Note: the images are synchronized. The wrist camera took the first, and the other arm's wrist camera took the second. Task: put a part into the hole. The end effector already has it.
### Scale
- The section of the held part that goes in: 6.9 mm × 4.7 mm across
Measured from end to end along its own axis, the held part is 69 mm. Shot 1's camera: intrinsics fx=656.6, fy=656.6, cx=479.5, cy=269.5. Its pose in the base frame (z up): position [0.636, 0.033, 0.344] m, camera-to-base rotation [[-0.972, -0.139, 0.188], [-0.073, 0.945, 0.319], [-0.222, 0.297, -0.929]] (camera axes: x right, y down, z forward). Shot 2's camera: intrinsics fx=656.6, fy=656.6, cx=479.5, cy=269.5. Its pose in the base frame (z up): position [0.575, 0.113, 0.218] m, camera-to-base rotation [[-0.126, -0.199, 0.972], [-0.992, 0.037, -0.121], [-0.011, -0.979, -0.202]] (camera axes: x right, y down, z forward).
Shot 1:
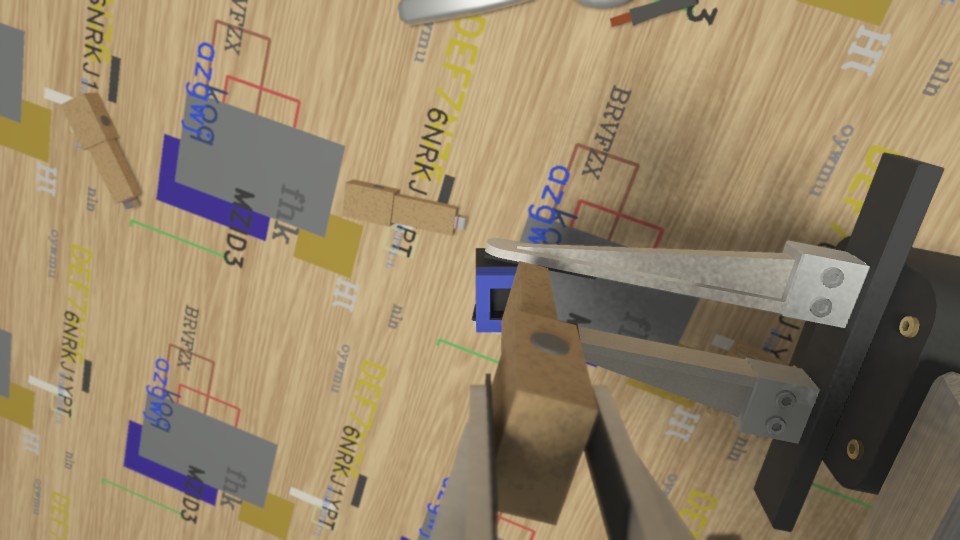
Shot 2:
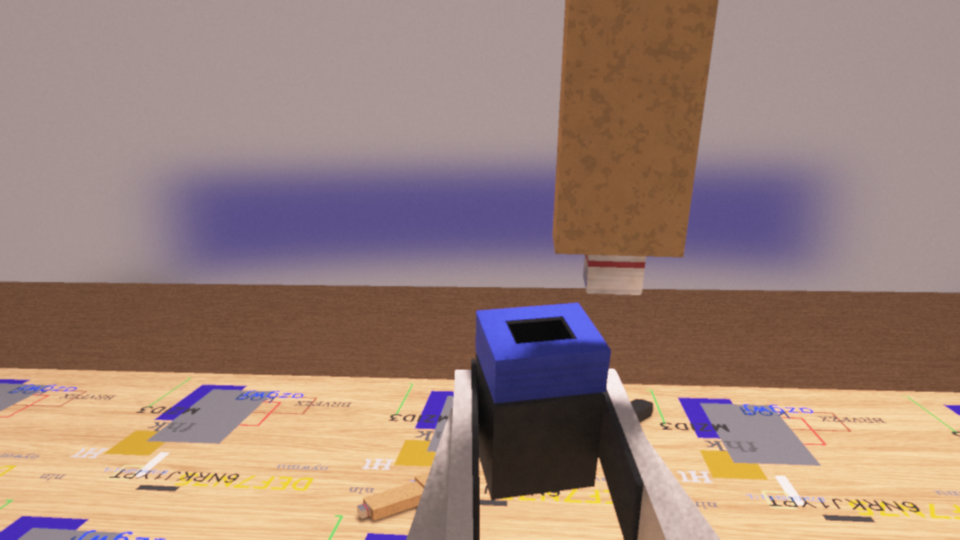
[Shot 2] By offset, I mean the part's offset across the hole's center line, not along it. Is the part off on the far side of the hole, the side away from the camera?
No

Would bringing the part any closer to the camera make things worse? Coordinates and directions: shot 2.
Yes

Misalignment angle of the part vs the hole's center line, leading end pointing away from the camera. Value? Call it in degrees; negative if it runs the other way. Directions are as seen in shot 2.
-2.5

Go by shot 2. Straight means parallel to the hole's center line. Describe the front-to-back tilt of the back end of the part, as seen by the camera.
Leaning away from the camera

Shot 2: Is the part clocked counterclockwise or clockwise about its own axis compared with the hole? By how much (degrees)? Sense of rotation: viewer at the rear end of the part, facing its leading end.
Clockwise, 14.2 deg

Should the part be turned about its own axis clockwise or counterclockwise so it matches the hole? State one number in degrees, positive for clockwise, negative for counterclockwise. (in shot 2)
-14.2

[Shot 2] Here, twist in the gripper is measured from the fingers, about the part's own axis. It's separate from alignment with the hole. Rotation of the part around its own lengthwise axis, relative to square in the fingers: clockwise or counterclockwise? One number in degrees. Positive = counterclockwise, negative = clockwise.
-14.2

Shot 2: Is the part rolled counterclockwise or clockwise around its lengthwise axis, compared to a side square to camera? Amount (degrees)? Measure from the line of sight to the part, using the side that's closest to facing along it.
Counterclockwise, 9.4 deg

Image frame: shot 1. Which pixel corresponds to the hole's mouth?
[502, 304]

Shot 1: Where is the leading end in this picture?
[523, 286]

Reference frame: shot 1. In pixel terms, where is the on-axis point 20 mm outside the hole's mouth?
[506, 337]

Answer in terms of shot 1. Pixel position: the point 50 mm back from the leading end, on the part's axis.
[532, 392]

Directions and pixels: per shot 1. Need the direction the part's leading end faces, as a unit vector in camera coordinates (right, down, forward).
[0.04, -0.32, 0.95]

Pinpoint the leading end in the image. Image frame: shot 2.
[611, 287]

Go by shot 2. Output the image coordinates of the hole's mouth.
[540, 329]

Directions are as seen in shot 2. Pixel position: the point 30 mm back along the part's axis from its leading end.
[634, 39]

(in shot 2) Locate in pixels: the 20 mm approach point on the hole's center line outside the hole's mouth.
[549, 190]

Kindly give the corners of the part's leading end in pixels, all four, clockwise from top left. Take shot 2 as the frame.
[582, 278], [635, 280], [641, 295], [586, 293]

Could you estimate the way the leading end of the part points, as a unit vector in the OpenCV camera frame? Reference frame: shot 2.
[-0.01, 0.92, 0.38]

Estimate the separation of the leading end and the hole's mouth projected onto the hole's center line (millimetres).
8.2 mm

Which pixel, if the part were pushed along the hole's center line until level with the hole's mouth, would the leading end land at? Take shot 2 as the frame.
[605, 341]

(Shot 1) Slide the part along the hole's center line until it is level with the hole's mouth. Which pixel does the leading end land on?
[521, 275]
